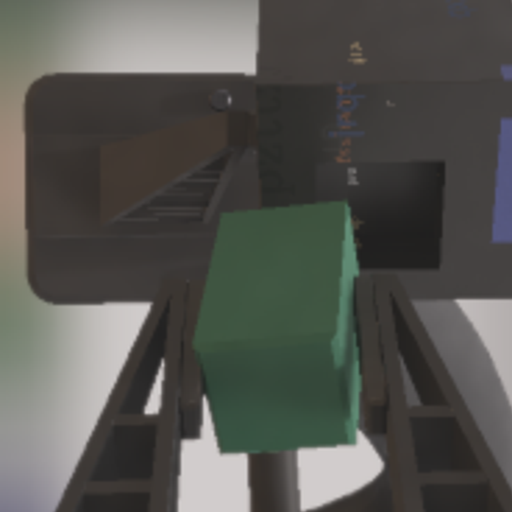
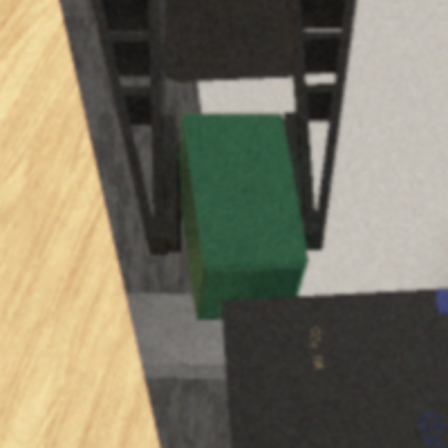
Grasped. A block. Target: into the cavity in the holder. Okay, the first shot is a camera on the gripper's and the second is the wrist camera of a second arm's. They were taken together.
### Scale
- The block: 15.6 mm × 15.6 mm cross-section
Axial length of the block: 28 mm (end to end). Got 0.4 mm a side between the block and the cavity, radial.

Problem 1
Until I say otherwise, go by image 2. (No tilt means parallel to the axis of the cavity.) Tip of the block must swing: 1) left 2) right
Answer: 1
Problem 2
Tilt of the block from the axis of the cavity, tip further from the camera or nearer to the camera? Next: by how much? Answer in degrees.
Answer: 0°
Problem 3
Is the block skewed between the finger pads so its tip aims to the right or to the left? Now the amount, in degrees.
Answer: 5° right
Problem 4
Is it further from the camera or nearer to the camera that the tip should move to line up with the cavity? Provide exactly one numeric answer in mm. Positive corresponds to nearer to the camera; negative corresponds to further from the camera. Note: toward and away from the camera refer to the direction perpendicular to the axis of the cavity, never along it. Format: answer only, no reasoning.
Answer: -1.5
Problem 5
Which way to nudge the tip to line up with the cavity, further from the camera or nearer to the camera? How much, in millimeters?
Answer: 1.5 mm further
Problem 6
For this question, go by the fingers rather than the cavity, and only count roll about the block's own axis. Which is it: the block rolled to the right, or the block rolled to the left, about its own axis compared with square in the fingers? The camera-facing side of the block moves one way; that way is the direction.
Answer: Right
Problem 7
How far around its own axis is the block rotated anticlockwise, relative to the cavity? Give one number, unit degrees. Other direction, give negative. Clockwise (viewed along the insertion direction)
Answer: 8
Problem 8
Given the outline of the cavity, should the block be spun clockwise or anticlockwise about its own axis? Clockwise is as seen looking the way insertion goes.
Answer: Clockwise
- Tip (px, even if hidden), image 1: [294, 257]
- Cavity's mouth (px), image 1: [379, 217]
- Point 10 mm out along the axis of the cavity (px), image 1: [383, 260]
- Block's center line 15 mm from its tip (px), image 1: [285, 327]
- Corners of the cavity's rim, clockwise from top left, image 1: [315, 163], [445, 161], [440, 269], [316, 271]
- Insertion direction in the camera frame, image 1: [0.01, -0.56, 0.83]
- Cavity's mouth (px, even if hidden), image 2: [327, 337]
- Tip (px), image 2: [251, 295]
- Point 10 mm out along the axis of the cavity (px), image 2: [321, 280]
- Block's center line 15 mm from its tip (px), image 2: [238, 212]
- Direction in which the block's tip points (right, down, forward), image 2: [0.17, 0.92, -0.35]
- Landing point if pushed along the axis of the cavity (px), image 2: [254, 338]
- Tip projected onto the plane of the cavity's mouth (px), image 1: [294, 225]
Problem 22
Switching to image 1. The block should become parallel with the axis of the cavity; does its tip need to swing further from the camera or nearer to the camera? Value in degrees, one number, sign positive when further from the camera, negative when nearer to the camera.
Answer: -1
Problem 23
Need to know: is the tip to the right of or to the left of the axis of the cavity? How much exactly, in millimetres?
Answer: 11.1 mm left
